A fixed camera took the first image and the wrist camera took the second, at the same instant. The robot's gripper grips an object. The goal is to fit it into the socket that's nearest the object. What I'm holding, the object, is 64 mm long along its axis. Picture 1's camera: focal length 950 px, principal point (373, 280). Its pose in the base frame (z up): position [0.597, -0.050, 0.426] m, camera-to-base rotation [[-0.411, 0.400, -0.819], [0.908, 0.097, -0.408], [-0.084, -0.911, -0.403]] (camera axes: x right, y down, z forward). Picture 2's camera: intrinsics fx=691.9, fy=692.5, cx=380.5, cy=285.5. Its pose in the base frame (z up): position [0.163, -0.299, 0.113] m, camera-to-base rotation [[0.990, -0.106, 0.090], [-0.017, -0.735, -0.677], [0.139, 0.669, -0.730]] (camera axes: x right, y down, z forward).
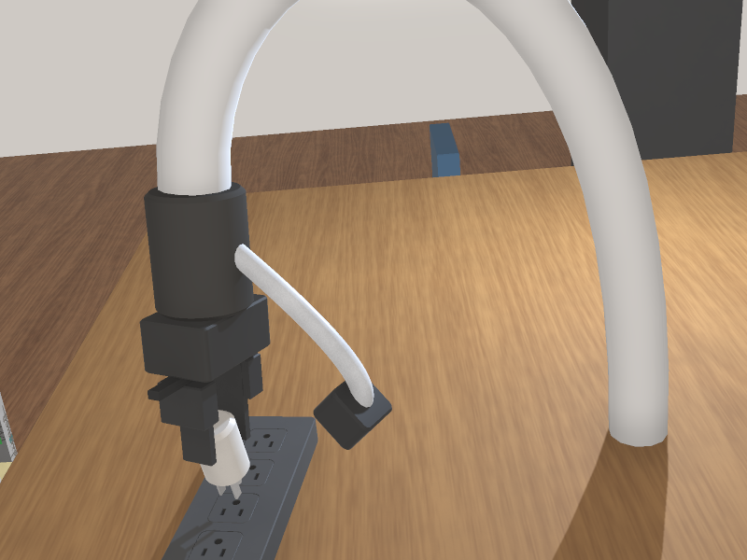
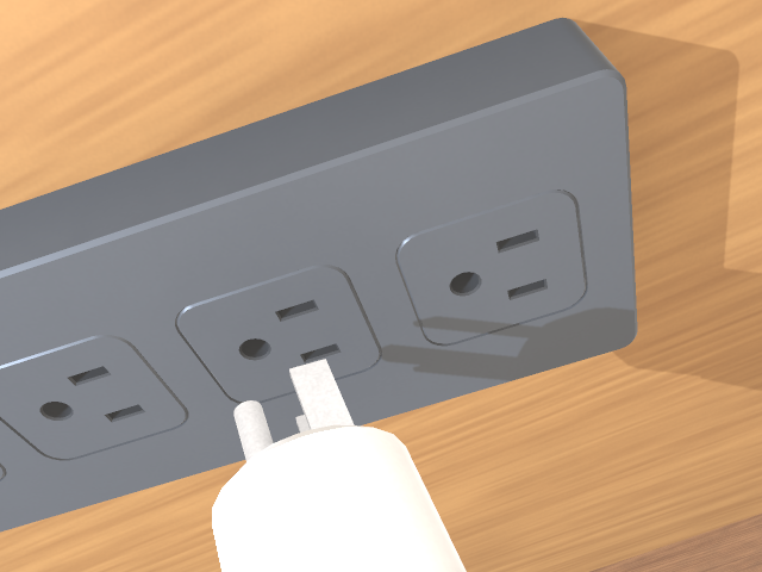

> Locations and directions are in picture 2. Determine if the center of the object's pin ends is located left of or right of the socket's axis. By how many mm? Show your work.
Tip at (281, 398), socket at (283, 340)
Gap along the axis ≈ 16.1 mm
Pushed straight in, it lands at (278, 330)
Its miss has a component of 5.1 px left
Scale that way ≈ 5.35 px/mm
Offset = 5.1 / 5.35 = 1.0 mm
Answer: left, 1.0 mm
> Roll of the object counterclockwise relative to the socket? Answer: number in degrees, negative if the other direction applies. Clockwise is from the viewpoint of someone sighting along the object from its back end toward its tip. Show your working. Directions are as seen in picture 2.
Across its tip, its midline runs from (233, 412) to (327, 385)
Matched to the socket, that would run from (237, 420) to (324, 376)
So it's rolled about 16° clockwise
Answer: -16
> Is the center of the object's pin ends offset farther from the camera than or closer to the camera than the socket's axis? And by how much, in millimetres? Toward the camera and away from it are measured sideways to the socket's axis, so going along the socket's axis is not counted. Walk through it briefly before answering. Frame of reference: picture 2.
Picture 2: tip at (281, 398), socket at (283, 340)
Picture 1: tip at (234, 488), socket at (233, 507)
Let g be the gap along the axis, d the offset away from picture 2's camera, and s the offset to the right in picture 2
s ≈ -1.0 mm
In picture 2 it looks 9.8 mm out along the axis: 0.73 g + 0.69 d = 9.8
In picture 1 it looks 2.7 mm across the axis (right is positive): -0.73 d - 0.68 s = 2.7
Solving: g = 16.0 mm, d = -2.8 mm
Answer: closer, 2.8 mm
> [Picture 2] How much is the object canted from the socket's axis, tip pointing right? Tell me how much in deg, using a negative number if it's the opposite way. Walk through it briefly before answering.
Tip at (281, 398)
30 mm back along its center line: (335, 555)
If it were straight, that would be at (288, 568)
The difference has a component of 47.5 px right
At about 7.23 px/mm, that's 47.5 / 7.23 = 6.6 mm
Its back end leans asin(6.6 / 30) = 13° that way, so its tip points left
Answer: -13
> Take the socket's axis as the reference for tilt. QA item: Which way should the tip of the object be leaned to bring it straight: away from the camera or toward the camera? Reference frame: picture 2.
The tip should be leaned 2° toward the camera.
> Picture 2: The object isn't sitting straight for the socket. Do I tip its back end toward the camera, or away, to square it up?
Away
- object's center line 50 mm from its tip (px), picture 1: (216, 438)
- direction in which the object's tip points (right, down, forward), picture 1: [0.16, 0.80, 0.58]
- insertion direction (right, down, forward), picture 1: [0.08, 0.91, 0.40]
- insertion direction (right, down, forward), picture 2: [-0.14, -0.67, 0.73]
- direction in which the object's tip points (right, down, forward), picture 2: [-0.35, -0.62, 0.70]
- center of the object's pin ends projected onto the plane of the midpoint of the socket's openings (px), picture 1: (237, 507)
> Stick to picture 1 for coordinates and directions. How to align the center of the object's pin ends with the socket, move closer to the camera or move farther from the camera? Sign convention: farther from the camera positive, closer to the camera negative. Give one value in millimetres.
1.2
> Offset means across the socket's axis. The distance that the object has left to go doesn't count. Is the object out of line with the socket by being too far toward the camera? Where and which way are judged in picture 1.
Yes
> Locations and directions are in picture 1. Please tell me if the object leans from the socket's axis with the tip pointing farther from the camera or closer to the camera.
farther
